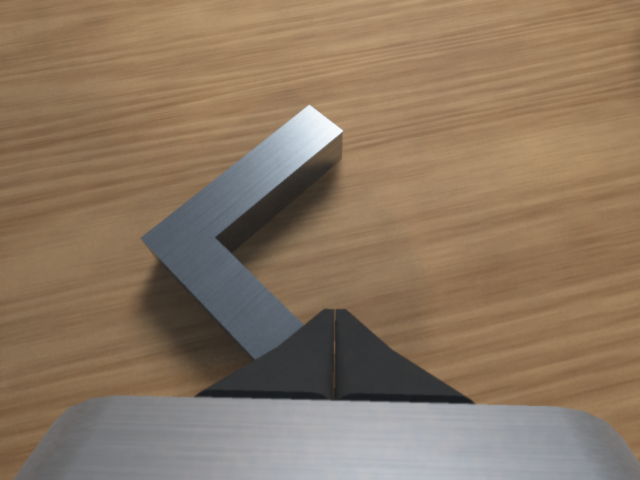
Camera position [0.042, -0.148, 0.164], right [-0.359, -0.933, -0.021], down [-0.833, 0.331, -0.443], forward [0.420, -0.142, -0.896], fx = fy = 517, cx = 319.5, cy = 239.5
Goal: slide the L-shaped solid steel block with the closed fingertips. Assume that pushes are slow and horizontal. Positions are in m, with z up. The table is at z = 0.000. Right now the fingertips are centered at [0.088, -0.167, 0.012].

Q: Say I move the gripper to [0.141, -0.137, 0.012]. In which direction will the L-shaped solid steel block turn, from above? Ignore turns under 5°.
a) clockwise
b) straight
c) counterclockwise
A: a
